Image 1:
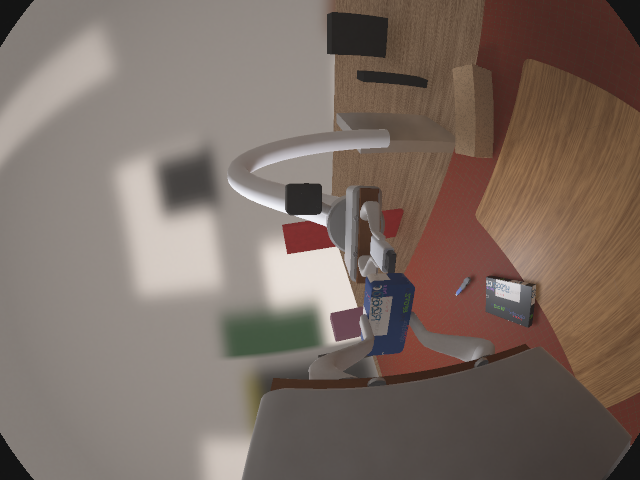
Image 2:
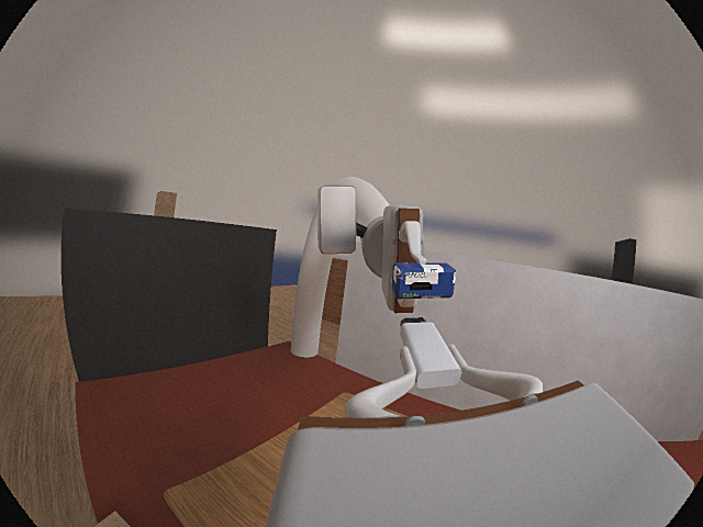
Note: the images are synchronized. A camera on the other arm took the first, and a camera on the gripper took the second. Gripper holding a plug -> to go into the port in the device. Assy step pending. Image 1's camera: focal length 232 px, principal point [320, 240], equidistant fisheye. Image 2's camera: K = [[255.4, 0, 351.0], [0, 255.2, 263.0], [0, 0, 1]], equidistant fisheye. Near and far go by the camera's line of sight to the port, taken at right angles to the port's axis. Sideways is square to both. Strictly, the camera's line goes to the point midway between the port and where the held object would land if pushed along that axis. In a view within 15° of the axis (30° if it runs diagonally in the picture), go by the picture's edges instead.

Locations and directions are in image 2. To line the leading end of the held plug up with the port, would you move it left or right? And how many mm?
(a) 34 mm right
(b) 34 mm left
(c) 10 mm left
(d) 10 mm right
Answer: d
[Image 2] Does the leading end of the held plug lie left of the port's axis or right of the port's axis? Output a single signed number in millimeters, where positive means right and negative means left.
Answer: -10
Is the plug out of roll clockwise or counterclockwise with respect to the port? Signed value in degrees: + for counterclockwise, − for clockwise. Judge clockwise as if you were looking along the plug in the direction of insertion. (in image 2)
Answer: 0
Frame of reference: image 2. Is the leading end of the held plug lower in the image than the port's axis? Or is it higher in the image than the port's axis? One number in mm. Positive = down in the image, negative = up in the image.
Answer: 11
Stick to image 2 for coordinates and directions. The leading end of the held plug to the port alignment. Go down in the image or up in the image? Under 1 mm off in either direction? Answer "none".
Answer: Up
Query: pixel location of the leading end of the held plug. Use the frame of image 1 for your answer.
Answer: [392, 265]
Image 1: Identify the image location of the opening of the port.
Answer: [383, 300]
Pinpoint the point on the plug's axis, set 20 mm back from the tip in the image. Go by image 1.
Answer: [384, 255]
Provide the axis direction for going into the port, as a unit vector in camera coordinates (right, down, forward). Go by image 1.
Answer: [0.00, 0.23, -0.97]
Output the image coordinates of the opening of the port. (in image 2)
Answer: [421, 286]
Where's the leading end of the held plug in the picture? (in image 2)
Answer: [413, 321]
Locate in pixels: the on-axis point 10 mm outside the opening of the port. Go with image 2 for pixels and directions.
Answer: [425, 291]
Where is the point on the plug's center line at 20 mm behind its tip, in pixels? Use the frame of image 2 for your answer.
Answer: [422, 340]
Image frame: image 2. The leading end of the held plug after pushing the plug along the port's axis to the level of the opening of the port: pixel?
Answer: [404, 303]
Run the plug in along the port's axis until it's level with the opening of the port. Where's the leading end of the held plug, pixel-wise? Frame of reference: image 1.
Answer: [406, 281]
